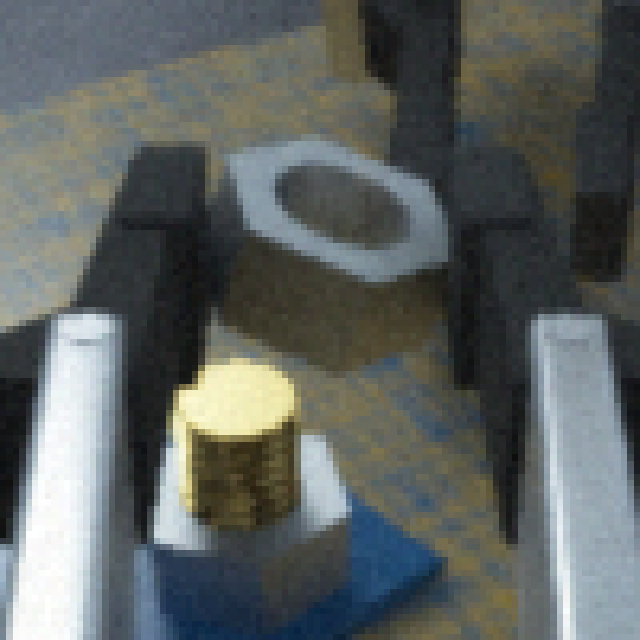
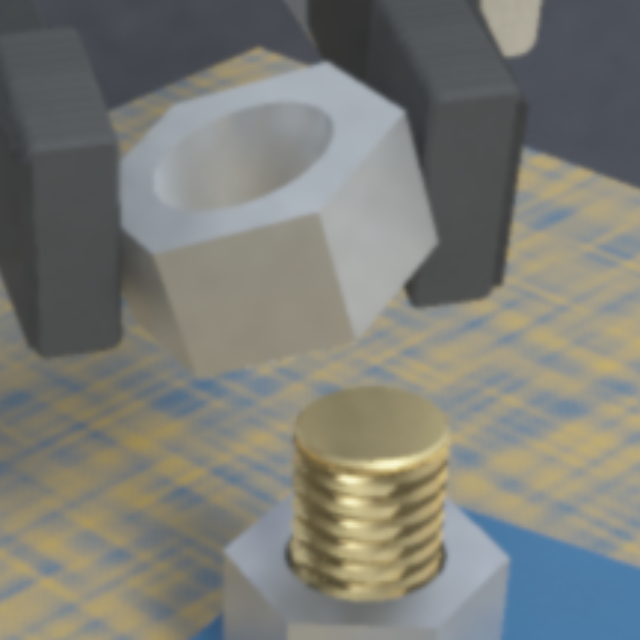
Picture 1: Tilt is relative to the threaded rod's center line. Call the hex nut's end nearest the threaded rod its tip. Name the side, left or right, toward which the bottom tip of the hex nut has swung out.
left

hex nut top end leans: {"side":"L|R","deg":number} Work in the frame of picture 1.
{"side":"R","deg":17}

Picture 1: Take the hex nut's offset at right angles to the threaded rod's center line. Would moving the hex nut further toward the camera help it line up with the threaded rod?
No

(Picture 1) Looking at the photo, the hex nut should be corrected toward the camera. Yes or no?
No

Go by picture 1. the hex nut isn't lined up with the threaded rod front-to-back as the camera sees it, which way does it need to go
back, away from the camera

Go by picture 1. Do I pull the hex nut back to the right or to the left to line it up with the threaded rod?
left

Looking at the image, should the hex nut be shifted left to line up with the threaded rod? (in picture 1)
Yes

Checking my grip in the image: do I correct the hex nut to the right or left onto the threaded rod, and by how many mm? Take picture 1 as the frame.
Left, 9 mm
